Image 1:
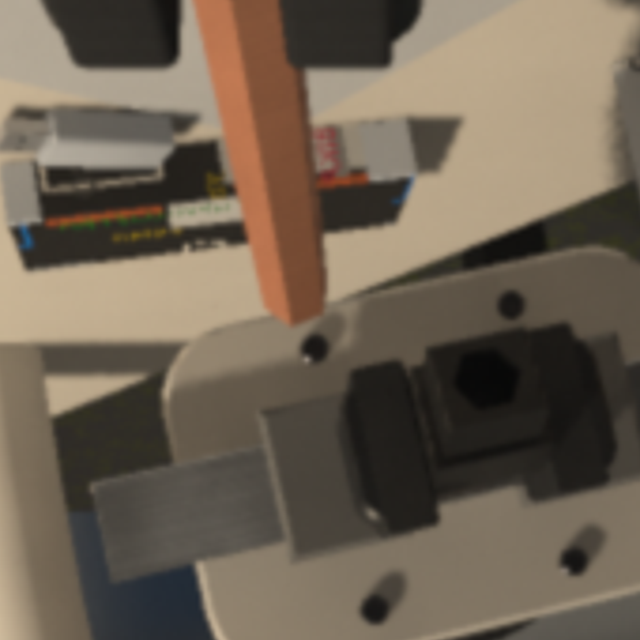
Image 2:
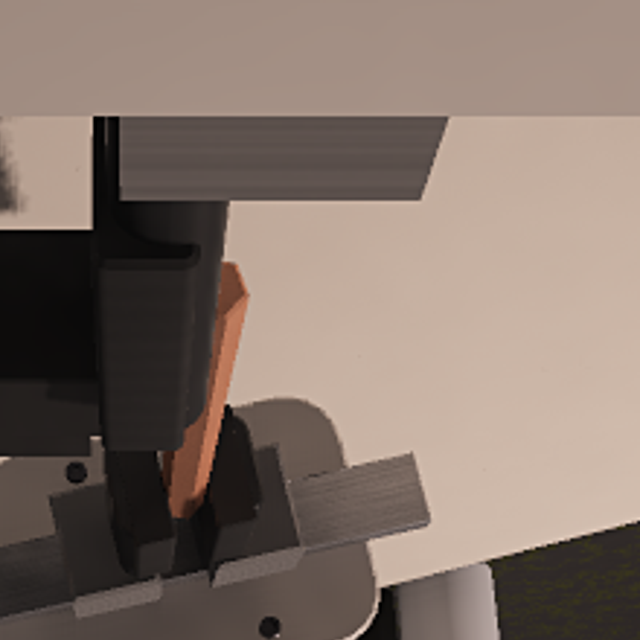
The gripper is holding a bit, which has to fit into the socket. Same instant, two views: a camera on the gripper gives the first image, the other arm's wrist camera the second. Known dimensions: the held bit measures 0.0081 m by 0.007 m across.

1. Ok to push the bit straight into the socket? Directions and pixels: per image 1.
No. Twist the bit 10° clockwise, as seen from its rear end. Shift the bit 22 mm right and 9 mm to the near side. Then guide it straight in.
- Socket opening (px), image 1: (487, 378)
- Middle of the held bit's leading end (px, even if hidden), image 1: (296, 296)
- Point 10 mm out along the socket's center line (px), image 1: (493, 349)
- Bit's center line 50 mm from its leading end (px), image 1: (259, 76)
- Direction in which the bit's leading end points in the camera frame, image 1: [-0.03, 0.31, 0.95]
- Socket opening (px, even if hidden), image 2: (36, 409)
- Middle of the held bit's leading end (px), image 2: (214, 287)
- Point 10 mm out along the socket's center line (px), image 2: (44, 441)
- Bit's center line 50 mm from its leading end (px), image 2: (190, 443)
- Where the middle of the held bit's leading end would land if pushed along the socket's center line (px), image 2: (215, 281)
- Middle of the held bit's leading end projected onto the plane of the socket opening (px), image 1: (297, 300)
